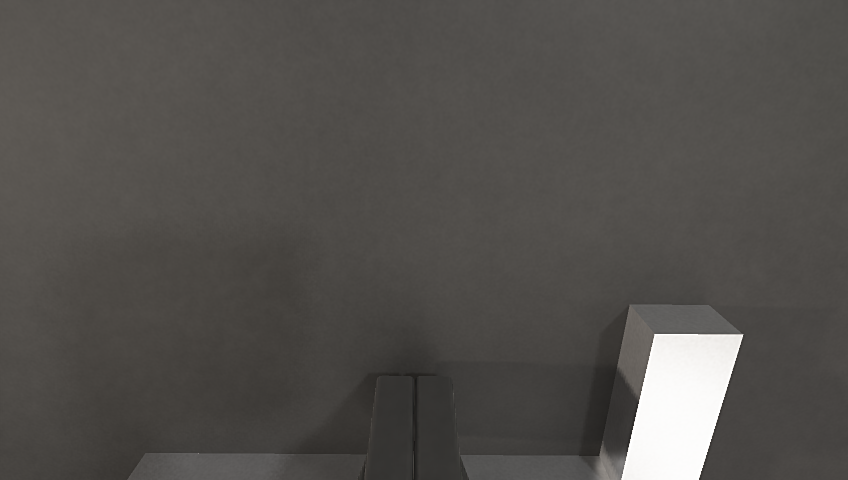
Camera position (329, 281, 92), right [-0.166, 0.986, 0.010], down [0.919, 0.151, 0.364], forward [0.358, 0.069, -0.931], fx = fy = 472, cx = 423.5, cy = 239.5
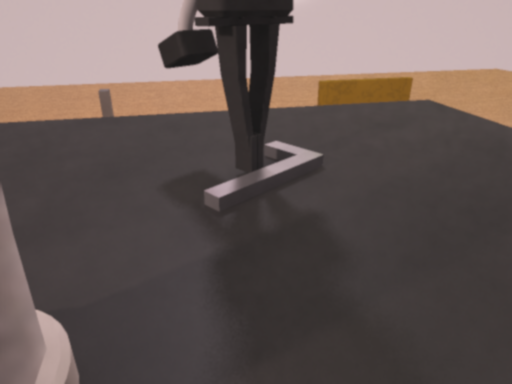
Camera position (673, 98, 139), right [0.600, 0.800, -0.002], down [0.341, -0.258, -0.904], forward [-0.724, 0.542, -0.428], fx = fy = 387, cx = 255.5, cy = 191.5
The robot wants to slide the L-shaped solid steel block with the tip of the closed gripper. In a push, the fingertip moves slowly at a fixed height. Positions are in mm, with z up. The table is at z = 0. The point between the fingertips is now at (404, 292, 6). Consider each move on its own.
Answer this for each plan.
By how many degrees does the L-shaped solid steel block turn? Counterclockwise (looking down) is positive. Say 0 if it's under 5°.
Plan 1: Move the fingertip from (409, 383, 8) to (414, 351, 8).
0
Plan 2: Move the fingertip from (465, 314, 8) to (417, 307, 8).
0
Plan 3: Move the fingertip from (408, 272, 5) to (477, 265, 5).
37
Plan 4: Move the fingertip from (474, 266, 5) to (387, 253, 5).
-42
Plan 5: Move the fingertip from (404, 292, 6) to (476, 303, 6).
28
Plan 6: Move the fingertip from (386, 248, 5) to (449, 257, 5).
21
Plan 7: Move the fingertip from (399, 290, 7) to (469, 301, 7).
28
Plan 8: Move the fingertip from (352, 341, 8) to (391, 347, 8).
-15
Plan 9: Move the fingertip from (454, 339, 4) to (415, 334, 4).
19
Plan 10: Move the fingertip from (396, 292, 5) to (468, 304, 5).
23
